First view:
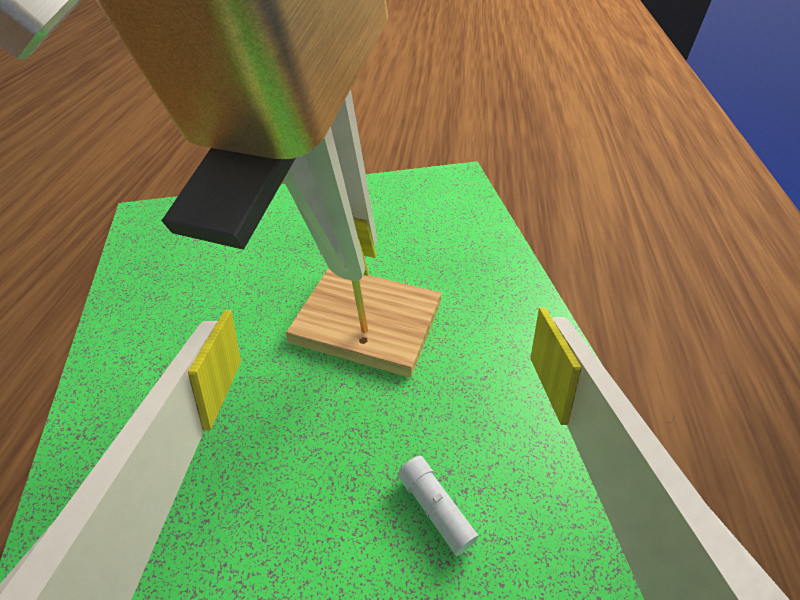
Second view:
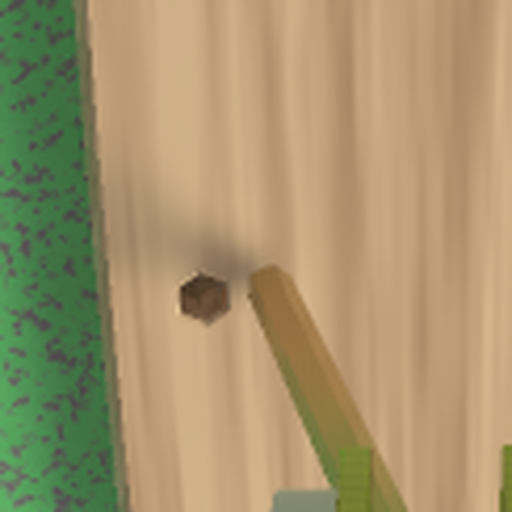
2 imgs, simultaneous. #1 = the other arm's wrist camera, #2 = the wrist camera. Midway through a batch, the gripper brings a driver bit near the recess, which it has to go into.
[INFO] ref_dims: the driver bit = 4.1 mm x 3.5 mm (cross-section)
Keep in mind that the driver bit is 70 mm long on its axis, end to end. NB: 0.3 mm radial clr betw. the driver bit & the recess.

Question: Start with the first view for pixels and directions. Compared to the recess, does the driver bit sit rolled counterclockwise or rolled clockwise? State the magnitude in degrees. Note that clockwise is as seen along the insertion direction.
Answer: 10° clockwise

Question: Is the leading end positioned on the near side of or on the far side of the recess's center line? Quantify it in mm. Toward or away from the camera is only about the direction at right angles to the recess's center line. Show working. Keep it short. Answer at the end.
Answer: The first view: leading end at (364, 330), recess at (363, 340)
The second view: leading end at (269, 285), recess at (203, 299)
Let g be the gap along the axis, d the offset away from the first view's camera, and s the offset to the right in the first view
s ≈ 1.4 mm
In the first view it looks 5.0 mm out along the axis: 0.62 g + 0.78 d = 5.0
In the second view it looks 5.7 mm across the axis (right is positive): 0.98 d + 0.18 s = 5.7
Solving: g = 1.1 mm, d = 5.6 mm
Answer: 5.6 mm to the far side

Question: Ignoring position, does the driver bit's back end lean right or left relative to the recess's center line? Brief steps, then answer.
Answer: Leading end at (364, 330)
30 mm back along its center line: (357, 290)
If it were straight, that would be at (361, 290)
The difference has a component of 3.9 px left
At about 2.09 px/mm, that's 3.9 / 2.09 = 1.9 mm
Its back end leans asin(1.9 / 30) = 4° that way, so its leading end points right
Answer: Left

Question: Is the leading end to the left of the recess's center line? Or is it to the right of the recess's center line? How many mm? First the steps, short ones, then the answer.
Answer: Leading end at (364, 330), recess at (363, 340)
Gap along the axis ≈ 1.2 mm
Pushed straight in, it lands at (365, 332)
Its miss has a component of 2.8 px right
Scale that way ≈ 1.91 px/mm
Offset = 2.8 / 1.91 = 1.5 mm
Answer: 1.5 mm right
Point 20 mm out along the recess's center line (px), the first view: (360, 314)
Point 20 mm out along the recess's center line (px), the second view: (247, 412)
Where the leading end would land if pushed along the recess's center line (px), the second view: (266, 279)

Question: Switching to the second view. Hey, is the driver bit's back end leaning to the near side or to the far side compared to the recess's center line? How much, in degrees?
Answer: 4° to the near side

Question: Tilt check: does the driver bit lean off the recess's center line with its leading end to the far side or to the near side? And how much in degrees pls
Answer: 4° to the far side

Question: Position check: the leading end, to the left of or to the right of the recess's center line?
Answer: Right

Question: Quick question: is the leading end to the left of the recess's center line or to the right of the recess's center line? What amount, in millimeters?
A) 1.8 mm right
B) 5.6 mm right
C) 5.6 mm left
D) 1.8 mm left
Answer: B
